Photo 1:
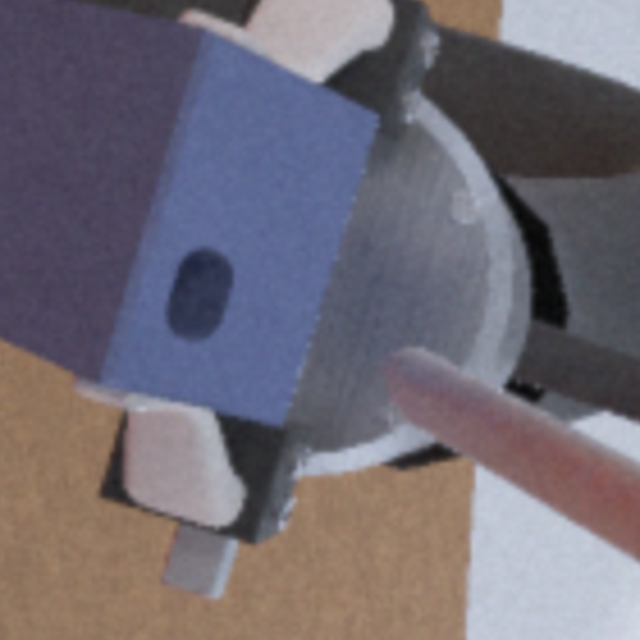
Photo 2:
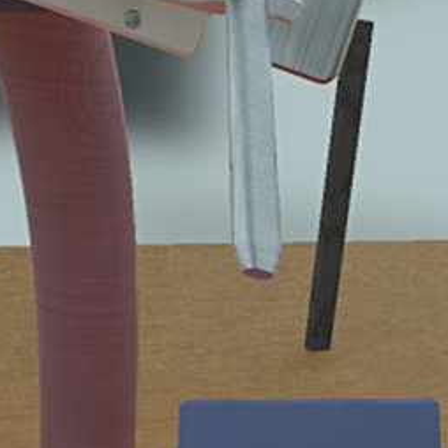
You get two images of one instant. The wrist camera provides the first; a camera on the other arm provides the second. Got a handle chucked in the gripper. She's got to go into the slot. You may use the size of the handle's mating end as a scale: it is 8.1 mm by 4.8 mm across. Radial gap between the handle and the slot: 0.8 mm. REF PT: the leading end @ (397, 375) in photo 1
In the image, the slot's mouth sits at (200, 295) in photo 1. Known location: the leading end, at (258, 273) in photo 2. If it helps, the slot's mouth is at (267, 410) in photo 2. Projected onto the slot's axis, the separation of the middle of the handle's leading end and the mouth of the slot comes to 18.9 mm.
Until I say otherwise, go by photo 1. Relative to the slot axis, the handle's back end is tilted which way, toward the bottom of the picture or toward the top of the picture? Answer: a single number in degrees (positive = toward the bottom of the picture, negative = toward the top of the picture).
+4.5
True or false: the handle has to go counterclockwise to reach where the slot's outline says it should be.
False.
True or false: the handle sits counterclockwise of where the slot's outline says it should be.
True.
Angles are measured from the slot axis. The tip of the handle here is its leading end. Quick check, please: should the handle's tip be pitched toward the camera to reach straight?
Yes
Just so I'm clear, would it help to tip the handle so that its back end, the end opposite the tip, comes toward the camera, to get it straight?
No
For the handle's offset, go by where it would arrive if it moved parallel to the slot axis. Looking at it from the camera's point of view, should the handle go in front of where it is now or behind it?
front
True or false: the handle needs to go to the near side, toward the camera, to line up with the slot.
True
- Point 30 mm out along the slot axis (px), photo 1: (396, 370)
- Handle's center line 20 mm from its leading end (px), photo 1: (500, 433)
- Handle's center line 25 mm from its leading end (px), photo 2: (252, 137)
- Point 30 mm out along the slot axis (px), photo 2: (269, 225)
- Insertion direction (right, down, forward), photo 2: [0.01, 0.96, -0.27]
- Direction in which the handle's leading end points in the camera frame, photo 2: [0.09, 0.88, -0.47]
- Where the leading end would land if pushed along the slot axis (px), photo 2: (256, 402)
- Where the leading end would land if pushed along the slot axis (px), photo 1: (281, 331)
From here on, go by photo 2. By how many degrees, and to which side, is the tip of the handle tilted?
3.1° to the right
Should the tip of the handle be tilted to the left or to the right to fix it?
The tip should be tilted to the left.
